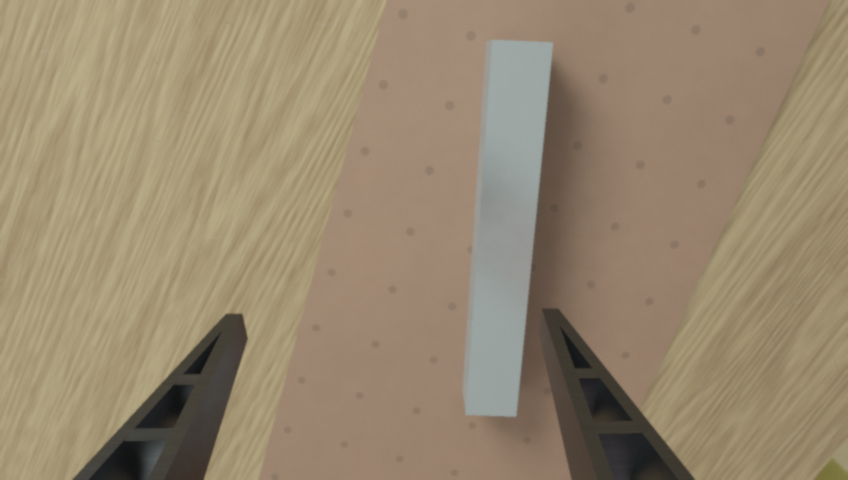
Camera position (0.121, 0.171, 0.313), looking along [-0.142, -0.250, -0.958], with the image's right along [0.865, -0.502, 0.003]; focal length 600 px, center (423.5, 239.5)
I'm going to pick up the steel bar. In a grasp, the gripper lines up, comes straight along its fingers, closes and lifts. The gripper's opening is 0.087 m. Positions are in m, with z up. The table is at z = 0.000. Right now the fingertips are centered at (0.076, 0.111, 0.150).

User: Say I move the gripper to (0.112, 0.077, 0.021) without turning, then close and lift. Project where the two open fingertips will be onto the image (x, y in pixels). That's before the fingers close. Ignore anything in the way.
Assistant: (415, 237) and (586, 234)

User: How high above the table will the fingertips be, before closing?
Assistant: 0.021 m

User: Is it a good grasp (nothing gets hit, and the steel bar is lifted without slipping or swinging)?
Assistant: Yes.

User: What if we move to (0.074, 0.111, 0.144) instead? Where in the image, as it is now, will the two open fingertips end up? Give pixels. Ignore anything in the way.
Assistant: (247, 318) and (531, 314)

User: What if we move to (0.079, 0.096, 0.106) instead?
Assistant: (309, 302) and (543, 298)

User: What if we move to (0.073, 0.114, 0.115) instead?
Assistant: (262, 279) and (510, 275)
